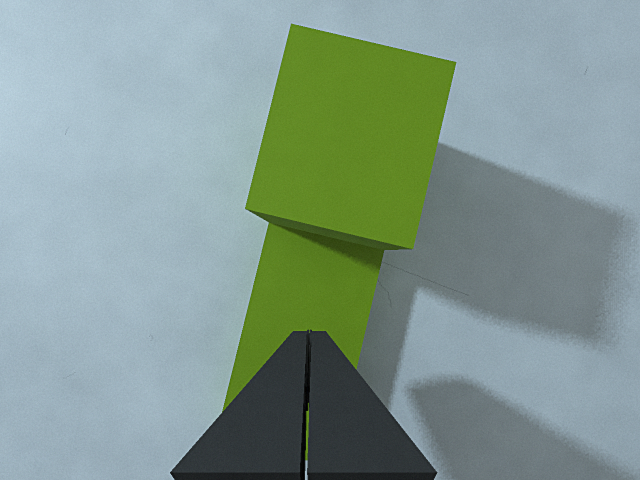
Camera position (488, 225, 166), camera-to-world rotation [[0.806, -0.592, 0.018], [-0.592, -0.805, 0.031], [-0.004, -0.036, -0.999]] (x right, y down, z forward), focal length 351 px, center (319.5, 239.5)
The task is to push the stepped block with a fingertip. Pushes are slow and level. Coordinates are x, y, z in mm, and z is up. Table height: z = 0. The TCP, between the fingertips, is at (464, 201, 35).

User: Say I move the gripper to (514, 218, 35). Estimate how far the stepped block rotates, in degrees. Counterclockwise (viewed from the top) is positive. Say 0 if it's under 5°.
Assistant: 12

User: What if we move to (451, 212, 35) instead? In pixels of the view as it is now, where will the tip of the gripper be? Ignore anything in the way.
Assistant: (263, 338)

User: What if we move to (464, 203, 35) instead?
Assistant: (305, 337)
